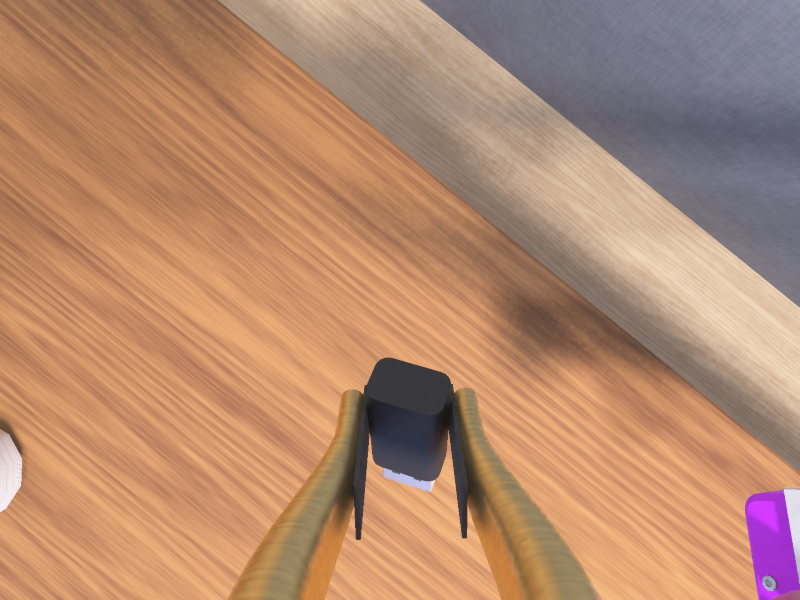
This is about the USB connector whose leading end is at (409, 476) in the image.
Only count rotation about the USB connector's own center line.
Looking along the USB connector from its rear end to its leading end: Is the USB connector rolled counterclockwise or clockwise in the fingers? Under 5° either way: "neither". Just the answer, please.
Clockwise

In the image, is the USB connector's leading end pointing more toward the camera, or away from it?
Away

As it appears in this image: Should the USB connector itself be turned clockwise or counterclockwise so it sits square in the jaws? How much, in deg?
20° counterclockwise

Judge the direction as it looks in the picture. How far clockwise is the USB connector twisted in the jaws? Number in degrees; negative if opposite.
20
